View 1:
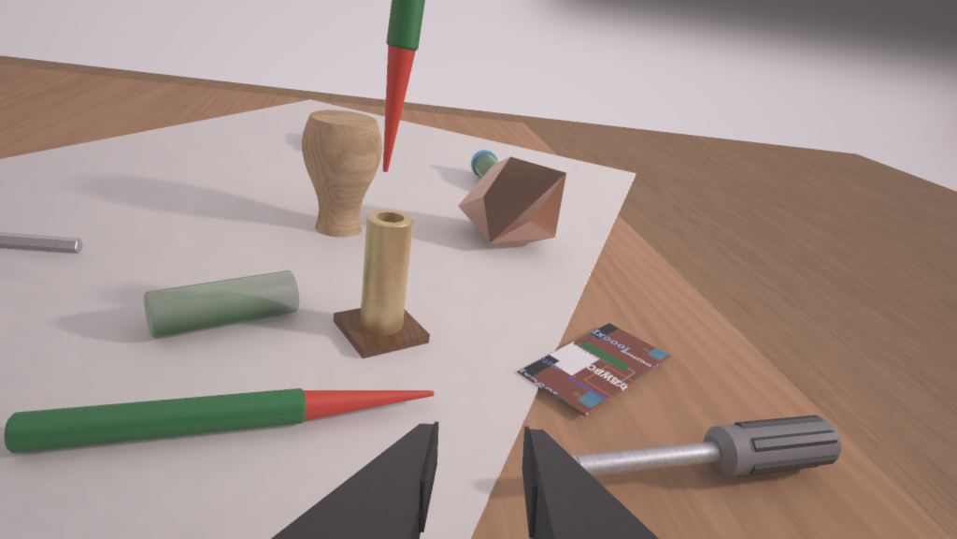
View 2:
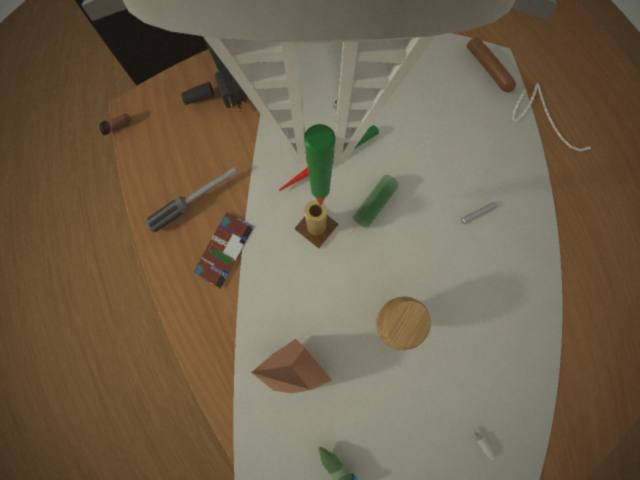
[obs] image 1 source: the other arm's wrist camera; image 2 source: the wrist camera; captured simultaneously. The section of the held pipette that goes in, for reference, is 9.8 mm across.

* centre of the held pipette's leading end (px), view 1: (385, 171)
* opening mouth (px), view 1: (390, 217)
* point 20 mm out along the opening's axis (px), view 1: (394, 166)
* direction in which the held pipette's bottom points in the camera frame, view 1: [-0.18, 0.93, 0.30]
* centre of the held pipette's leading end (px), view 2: (320, 204)
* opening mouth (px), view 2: (315, 210)
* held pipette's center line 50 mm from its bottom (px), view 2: (320, 187)
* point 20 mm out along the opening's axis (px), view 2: (315, 202)
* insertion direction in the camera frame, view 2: [0.00, 0.21, 0.98]
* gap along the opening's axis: 17 mm
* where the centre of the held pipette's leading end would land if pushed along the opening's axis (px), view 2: (320, 211)
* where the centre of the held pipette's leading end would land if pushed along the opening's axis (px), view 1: (381, 214)

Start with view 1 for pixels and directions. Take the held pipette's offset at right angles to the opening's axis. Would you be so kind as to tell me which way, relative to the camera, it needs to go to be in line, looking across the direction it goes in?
Toward the camera

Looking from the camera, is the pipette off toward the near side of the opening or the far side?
Far side

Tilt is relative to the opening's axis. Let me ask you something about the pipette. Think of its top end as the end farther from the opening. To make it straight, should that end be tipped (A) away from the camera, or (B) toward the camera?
B

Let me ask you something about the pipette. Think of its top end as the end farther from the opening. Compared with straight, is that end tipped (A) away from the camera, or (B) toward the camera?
A

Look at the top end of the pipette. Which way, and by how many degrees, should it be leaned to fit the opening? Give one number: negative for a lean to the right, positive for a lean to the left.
+3°

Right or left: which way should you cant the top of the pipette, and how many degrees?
Left, 3 degrees
